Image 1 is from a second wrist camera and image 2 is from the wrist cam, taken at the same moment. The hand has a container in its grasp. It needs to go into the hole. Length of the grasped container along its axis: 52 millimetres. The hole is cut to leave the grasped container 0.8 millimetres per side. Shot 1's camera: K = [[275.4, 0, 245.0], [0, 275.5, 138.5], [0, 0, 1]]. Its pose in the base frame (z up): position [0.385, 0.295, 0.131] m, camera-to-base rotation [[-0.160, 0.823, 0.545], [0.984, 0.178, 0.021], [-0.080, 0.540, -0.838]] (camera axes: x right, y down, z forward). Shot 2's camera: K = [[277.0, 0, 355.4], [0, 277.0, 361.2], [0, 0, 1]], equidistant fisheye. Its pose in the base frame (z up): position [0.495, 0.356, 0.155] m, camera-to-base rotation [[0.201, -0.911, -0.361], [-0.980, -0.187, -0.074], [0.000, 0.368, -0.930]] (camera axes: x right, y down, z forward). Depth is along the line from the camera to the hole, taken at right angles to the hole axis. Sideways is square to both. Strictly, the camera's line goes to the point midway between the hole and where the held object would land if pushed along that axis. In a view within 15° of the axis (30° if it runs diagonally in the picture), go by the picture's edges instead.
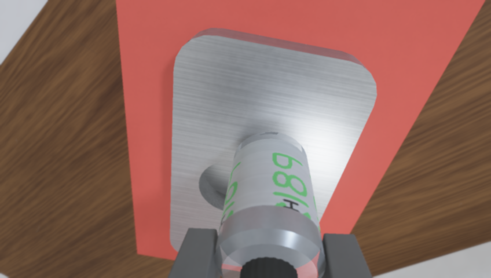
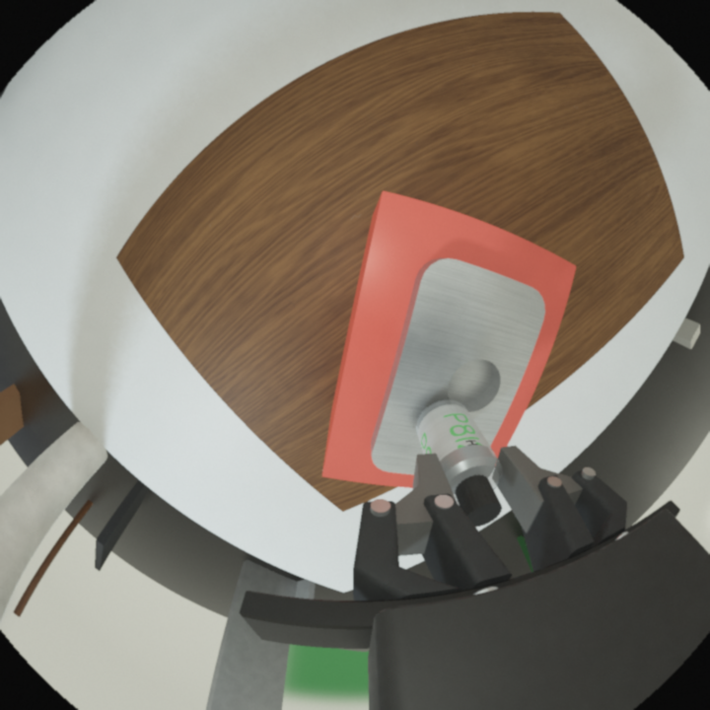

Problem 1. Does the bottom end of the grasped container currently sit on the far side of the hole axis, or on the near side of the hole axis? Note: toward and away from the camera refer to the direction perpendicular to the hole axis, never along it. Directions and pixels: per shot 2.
Far side
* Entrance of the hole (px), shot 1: (232, 188)
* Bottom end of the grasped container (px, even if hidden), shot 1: (270, 159)
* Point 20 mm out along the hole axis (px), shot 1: (224, 233)
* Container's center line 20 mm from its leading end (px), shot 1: (269, 204)
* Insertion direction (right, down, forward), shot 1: [0.08, -0.54, 0.84]
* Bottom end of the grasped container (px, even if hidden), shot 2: (441, 421)
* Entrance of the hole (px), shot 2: (475, 386)
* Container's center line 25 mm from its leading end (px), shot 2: (459, 458)
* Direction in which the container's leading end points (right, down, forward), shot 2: [0.00, -0.37, 0.93]
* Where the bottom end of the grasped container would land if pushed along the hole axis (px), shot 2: (440, 418)
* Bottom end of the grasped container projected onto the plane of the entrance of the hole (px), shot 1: (270, 155)
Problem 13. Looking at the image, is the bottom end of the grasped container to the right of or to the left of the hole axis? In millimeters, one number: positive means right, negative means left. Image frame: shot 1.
12.0
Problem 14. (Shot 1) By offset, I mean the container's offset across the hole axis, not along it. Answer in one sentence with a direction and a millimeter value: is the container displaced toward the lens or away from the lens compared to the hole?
It is displaced 16.6 mm toward the lens.
